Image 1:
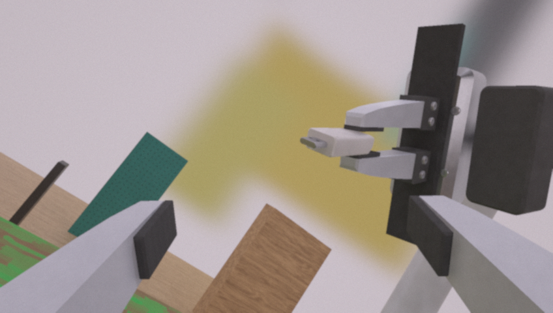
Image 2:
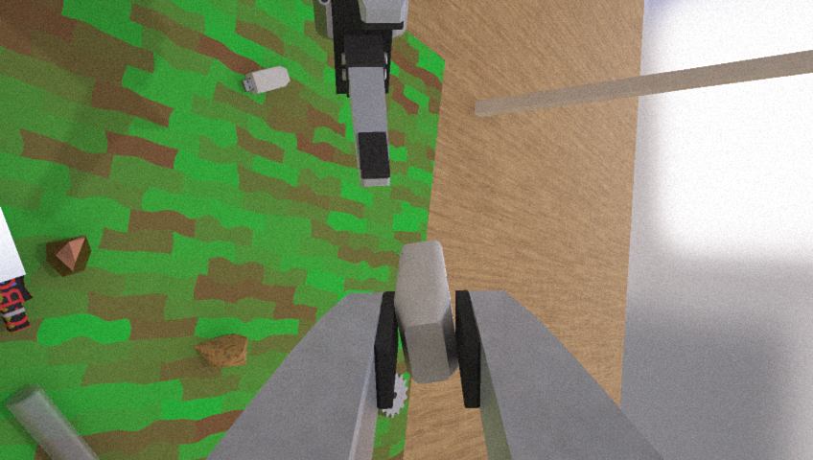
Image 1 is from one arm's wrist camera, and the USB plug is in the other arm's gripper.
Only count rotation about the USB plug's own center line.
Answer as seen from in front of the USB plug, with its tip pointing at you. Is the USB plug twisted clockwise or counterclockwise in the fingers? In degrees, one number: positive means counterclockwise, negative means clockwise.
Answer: -8

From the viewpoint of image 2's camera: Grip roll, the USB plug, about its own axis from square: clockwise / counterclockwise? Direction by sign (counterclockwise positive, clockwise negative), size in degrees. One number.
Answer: 8

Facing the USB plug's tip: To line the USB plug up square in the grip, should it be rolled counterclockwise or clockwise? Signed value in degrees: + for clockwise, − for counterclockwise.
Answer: -8

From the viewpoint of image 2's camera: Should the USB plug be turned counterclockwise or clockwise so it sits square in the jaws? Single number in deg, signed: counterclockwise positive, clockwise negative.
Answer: -8
